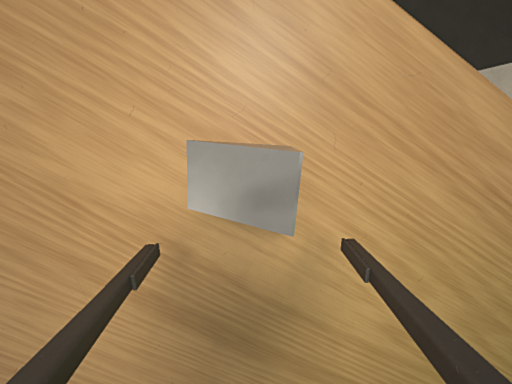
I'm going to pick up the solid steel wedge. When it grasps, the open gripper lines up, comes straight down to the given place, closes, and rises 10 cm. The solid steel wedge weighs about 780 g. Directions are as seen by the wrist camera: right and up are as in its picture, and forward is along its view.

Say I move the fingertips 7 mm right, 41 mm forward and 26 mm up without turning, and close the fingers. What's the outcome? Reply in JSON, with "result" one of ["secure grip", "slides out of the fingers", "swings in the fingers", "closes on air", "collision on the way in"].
{"result": "slides out of the fingers"}

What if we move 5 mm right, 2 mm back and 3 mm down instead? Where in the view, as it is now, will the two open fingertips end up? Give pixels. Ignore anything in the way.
[168, 254] and [351, 249]

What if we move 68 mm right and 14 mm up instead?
[286, 223] and [464, 219]

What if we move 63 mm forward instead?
[191, 230] and [313, 226]

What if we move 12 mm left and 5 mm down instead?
[137, 258] and [318, 253]

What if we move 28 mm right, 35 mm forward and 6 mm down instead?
[222, 245] and [363, 241]

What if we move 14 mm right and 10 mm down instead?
[185, 268] and [365, 262]

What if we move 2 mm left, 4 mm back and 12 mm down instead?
[153, 273] and [340, 268]

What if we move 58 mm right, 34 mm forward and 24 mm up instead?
[265, 202] and [406, 198]
